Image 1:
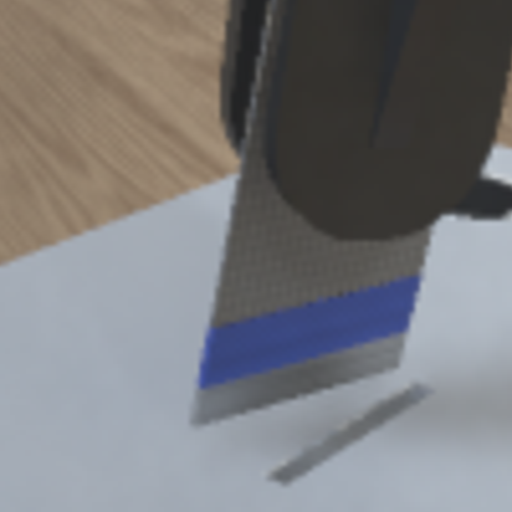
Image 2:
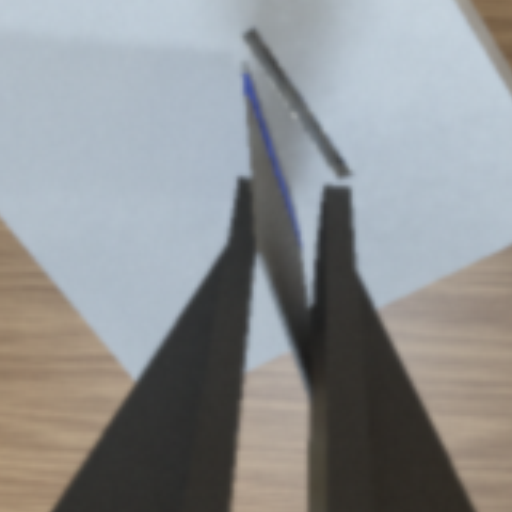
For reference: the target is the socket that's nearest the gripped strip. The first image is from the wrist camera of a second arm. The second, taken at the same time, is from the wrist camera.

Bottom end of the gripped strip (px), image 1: (298, 394)
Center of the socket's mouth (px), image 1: (353, 430)
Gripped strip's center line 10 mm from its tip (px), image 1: (319, 298)
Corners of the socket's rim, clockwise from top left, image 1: (265, 474), (413, 383), (432, 390), (285, 483)
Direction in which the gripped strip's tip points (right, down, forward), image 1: [-0.11, 0.84, 0.53]
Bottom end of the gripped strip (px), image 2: (270, 138)
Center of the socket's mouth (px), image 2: (297, 106)
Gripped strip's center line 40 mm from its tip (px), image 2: (290, 321)
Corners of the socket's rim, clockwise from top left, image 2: (241, 36), (253, 29), (351, 173), (339, 180)
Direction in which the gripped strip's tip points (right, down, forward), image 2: [-0.08, -0.36, 0.93]
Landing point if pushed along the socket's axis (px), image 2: (270, 131)
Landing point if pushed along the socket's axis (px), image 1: (295, 415)

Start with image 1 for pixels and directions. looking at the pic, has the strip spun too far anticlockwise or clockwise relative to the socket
clockwise

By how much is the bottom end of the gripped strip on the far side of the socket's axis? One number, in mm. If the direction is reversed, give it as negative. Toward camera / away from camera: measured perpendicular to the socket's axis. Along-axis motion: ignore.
1

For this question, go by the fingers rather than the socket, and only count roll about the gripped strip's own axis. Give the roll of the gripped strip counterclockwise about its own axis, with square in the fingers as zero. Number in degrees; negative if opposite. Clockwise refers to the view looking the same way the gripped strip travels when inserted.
21

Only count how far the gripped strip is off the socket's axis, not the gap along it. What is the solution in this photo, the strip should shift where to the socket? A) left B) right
B

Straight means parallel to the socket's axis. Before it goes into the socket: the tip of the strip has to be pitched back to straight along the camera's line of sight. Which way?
Toward the lens

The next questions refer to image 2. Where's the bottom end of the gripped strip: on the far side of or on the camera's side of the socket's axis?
Far side

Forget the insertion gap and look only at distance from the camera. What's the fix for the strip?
Move it toward the camera.
